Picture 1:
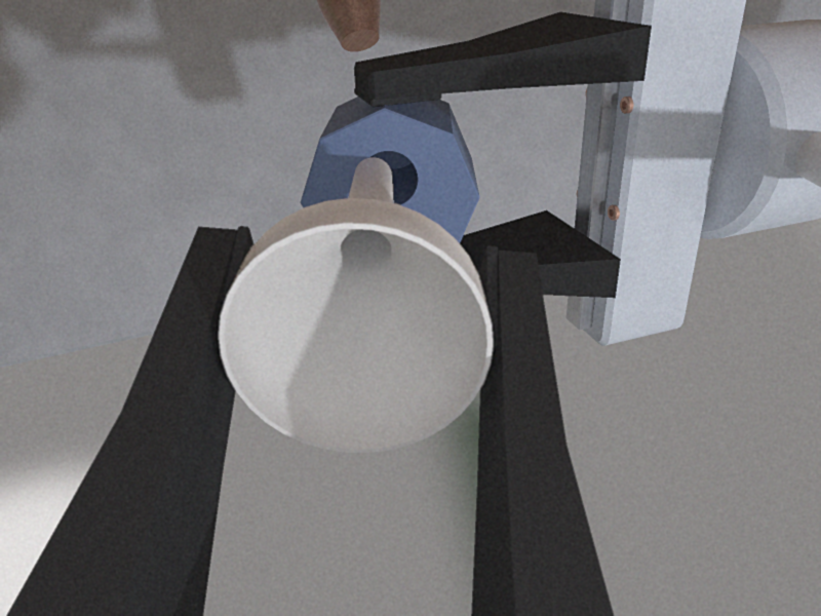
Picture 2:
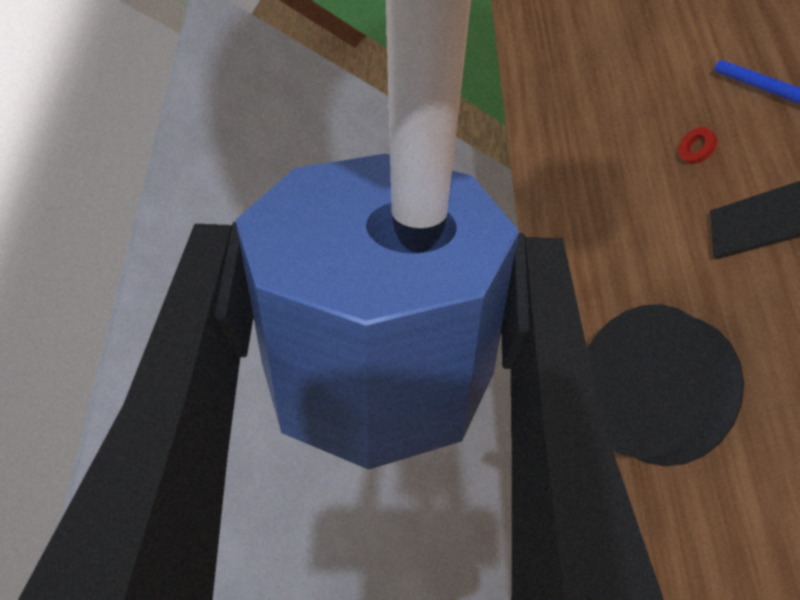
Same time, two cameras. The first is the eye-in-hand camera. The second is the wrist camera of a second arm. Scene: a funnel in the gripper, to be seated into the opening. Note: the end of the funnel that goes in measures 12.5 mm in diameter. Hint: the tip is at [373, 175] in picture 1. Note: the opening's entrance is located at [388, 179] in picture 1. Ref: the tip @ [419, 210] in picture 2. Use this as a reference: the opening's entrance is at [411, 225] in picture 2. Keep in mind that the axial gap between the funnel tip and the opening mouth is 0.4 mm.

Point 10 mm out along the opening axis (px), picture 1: [387, 191]
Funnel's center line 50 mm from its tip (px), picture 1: [365, 254]
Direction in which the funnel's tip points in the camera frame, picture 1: [-0.02, -0.50, 0.87]
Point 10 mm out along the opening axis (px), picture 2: [413, 175]
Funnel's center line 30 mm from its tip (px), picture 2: [426, 43]
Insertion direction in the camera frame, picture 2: [-0.02, 0.74, 0.67]
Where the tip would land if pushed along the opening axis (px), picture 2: [419, 212]
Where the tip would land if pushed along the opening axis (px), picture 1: [373, 175]
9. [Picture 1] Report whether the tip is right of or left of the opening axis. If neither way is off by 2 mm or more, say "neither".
Left
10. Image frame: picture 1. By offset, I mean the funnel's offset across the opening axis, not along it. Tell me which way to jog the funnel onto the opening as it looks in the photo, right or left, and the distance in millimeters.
Right, 4 millimeters
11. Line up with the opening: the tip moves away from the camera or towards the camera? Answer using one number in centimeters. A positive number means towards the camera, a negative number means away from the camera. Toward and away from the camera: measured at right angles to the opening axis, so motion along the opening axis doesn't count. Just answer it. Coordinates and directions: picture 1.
0.0
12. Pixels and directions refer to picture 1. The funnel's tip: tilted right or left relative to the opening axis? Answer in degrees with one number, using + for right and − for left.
-2
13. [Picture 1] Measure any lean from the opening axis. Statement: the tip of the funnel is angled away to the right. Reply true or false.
false
